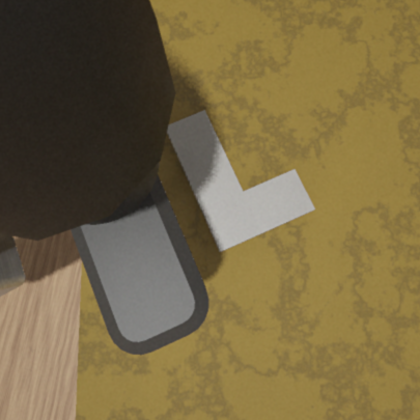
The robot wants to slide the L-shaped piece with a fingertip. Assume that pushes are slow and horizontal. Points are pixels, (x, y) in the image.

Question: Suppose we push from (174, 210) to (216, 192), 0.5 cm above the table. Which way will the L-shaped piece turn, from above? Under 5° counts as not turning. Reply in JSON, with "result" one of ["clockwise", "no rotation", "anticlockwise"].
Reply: {"result": "no rotation"}
